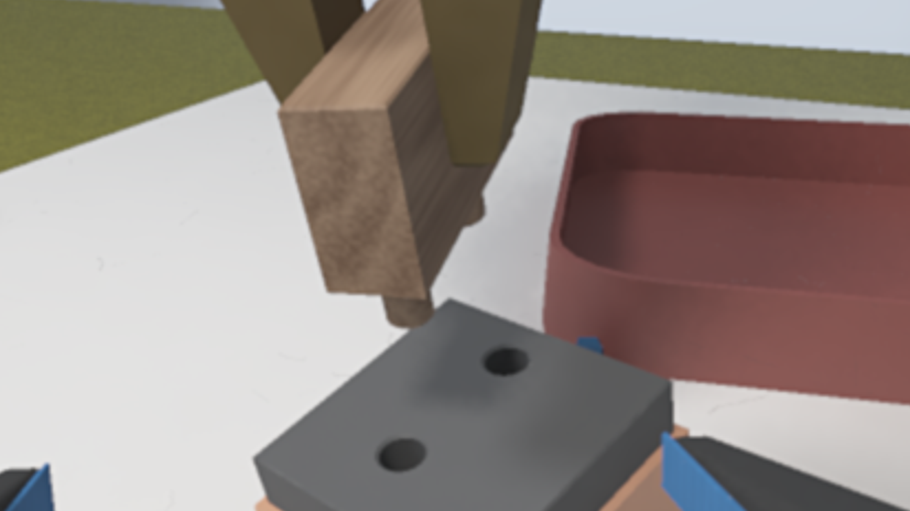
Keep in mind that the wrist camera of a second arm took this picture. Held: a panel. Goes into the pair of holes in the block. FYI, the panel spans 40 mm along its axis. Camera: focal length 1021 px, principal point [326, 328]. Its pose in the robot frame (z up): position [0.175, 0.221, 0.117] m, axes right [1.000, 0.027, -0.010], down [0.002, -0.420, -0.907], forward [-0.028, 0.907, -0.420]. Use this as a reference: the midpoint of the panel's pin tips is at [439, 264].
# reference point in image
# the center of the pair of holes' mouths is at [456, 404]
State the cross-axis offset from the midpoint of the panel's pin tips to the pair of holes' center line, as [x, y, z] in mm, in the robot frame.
[-1.5, -5.0, -1.4]

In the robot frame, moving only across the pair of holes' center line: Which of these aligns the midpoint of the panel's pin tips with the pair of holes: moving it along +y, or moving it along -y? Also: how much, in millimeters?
5.0 mm -y

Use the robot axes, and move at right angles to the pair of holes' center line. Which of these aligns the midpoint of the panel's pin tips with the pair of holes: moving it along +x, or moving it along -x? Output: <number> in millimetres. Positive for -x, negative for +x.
+1.5

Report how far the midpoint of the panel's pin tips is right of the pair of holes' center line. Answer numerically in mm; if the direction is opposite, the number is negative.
+1.8

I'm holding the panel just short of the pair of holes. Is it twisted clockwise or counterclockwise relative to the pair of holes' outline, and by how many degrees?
Counterclockwise, 23.0 degrees.

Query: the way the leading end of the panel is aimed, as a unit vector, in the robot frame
[0.21, 0.20, -0.96]

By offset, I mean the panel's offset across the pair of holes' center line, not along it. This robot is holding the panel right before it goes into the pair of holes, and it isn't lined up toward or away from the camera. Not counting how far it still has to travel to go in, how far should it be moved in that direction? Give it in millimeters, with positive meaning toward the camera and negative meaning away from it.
+5.1 mm

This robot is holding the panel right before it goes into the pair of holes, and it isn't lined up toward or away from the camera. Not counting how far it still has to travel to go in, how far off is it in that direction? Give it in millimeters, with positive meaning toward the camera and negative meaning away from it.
-5.1 mm

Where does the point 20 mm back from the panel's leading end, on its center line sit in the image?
[418, 155]

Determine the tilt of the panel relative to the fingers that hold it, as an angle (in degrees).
0.1

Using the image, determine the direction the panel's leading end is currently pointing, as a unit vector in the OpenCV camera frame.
[0.22, 0.79, 0.58]

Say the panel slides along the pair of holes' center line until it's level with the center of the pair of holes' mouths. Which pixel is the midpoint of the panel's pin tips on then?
[462, 383]

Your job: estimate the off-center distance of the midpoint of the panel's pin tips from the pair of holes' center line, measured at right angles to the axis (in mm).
5.4
